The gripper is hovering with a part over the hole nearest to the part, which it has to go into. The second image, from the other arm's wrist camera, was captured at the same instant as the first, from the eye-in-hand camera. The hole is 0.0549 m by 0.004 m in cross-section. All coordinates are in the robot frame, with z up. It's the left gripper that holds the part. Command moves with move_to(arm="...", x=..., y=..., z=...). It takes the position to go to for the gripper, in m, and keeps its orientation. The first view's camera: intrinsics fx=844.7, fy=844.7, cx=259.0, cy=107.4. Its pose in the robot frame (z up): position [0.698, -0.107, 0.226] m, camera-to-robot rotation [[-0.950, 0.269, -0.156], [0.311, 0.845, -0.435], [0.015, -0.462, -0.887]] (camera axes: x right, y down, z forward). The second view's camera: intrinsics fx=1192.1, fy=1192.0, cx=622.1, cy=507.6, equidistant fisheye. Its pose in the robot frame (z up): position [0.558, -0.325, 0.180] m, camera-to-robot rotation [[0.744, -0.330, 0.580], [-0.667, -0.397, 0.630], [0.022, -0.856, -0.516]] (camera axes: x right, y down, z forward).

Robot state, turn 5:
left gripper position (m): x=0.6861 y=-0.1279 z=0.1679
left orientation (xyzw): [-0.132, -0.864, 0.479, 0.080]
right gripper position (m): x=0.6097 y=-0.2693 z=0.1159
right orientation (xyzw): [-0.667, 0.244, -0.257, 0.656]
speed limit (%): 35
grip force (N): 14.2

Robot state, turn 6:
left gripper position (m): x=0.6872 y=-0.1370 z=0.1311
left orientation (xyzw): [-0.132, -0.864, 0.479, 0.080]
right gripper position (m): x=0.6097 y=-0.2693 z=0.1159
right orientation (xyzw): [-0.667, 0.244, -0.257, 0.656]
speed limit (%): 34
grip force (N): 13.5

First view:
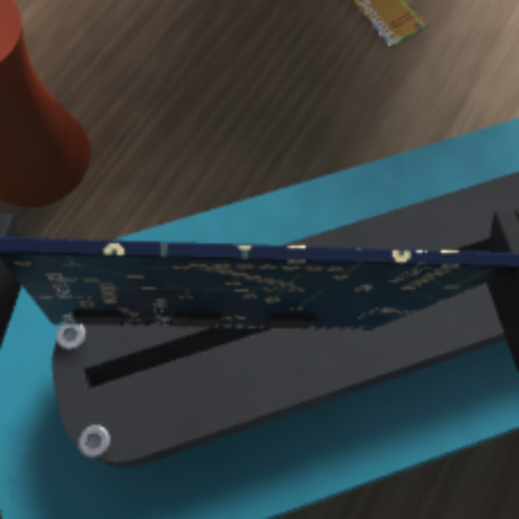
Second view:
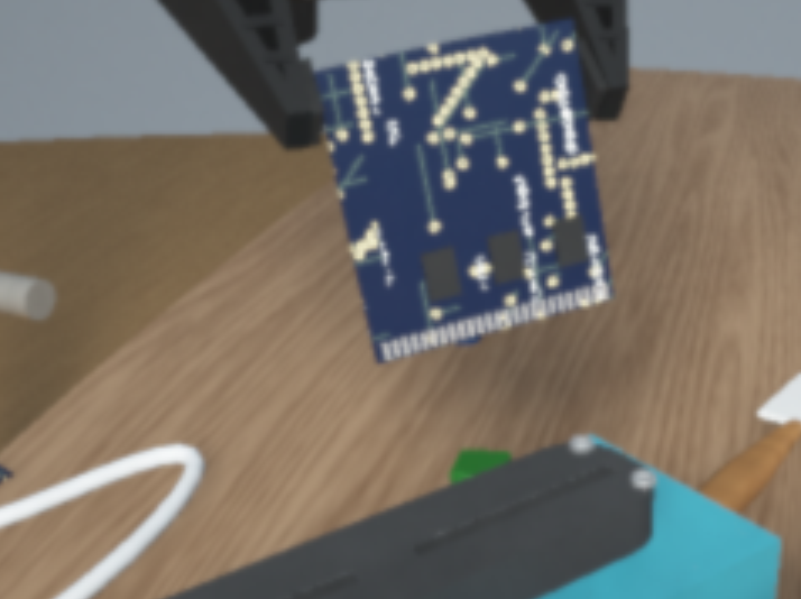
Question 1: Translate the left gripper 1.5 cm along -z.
move_to(arm="left", x=0.6872, y=-0.1370, z=0.1161)

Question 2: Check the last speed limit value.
34%

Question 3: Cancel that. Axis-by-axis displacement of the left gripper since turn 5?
x=0.0011 y=-0.0091 z=-0.0368
